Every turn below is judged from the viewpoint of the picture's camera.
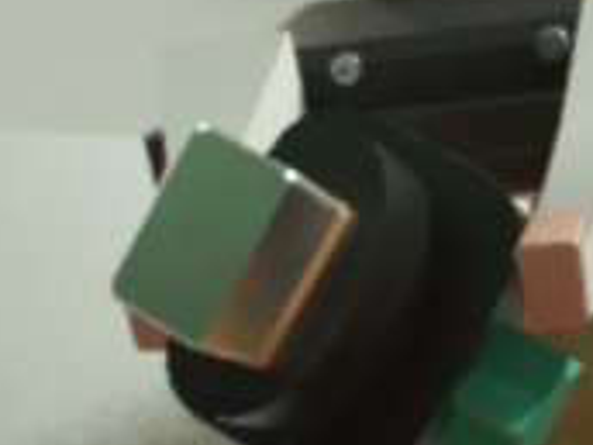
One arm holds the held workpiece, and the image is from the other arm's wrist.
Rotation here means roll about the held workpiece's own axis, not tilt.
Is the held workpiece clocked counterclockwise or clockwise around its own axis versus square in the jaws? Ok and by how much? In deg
Clockwise, 31.5°
